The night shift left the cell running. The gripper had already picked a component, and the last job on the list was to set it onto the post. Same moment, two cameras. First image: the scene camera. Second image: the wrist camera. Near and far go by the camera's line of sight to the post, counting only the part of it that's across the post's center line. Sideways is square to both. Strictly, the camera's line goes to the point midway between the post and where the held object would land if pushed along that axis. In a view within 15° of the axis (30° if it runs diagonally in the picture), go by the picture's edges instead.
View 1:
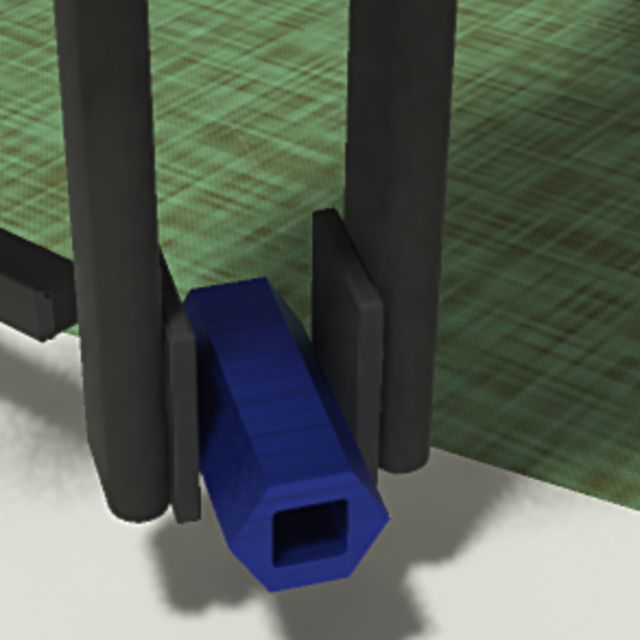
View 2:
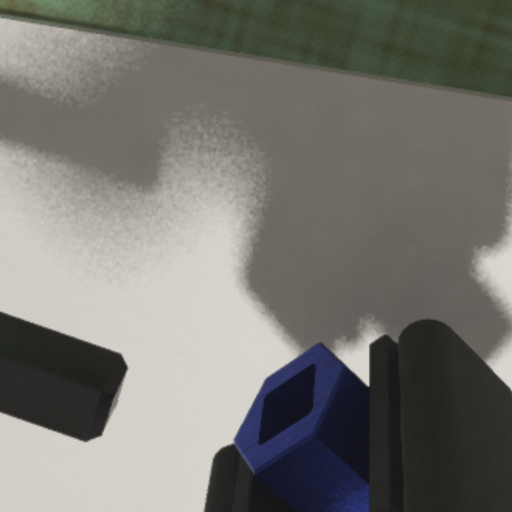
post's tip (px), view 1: (69, 307)
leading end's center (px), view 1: (228, 333)
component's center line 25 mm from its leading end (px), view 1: (299, 507)
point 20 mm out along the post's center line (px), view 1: (215, 377)
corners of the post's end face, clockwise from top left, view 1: (46, 294), (86, 273), (91, 319), (51, 341)
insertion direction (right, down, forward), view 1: [-0.74, -0.36, 0.57]
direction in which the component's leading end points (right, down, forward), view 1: [-0.27, -0.64, 0.72]
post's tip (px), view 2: (115, 401)
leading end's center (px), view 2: (287, 403)
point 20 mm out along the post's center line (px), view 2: (311, 469)
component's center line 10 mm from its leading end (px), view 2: (355, 465)
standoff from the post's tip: 15.6 mm
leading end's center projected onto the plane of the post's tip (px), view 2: (131, 349)
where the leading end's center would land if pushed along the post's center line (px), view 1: (115, 281)
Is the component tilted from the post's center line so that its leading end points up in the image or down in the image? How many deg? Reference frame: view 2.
up, 19°
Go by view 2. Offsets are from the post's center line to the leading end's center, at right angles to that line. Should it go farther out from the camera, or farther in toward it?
Farther out from the camera, 4.0 mm.
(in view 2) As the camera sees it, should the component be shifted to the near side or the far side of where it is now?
the far side
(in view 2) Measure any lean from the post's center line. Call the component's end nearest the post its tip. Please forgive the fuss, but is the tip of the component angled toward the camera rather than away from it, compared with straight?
Yes
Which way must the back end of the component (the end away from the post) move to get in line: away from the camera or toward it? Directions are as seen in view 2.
Toward it
